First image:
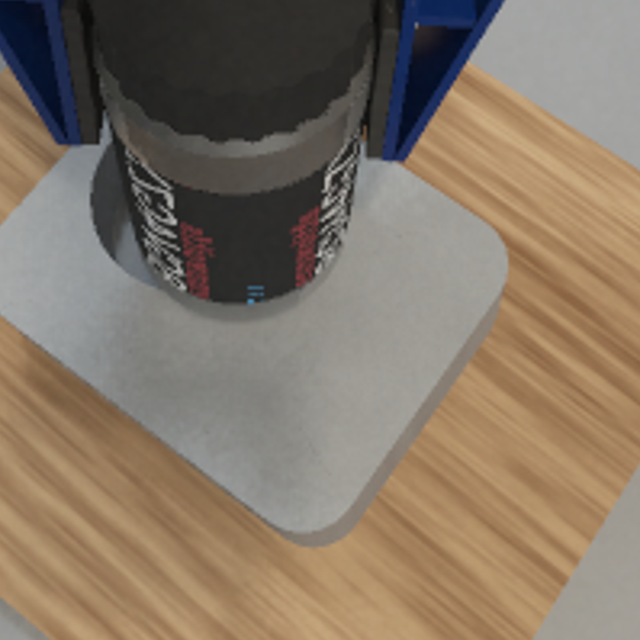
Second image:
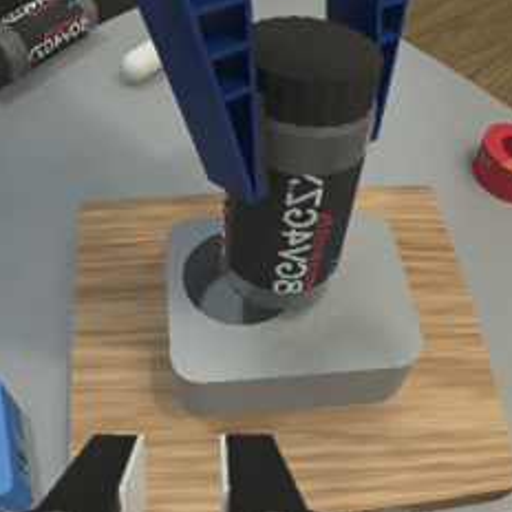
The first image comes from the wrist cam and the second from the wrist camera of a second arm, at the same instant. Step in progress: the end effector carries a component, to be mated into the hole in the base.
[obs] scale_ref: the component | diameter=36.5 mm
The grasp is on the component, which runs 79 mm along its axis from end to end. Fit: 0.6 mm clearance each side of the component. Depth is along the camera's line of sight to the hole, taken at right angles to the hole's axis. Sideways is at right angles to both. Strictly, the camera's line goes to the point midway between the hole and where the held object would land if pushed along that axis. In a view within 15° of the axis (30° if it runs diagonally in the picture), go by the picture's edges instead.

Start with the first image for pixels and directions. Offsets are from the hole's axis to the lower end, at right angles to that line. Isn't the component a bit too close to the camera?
Yes

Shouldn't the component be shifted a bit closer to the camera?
No

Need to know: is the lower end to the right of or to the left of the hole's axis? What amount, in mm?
right, 5.3 mm

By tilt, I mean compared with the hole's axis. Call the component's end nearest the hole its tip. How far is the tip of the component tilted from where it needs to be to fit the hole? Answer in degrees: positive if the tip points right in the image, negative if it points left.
-7°

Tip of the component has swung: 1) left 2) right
1
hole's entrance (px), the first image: (196, 190)
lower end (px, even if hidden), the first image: (242, 223)
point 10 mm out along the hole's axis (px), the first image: (187, 170)
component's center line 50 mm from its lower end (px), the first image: (238, 84)
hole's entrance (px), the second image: (240, 275)
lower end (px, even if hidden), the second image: (277, 268)
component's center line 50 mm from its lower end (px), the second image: (296, 141)
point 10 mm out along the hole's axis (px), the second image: (241, 257)
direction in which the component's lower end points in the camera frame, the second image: [-0.04, 0.57, 0.82]
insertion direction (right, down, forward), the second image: [0.00, 0.47, 0.88]
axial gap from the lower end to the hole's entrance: 3.6 mm
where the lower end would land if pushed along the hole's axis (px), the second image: (276, 274)
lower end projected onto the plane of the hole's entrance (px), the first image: (244, 229)

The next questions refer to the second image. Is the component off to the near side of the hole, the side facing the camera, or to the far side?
far

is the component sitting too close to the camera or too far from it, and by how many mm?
too far from the camera, 1.5 mm
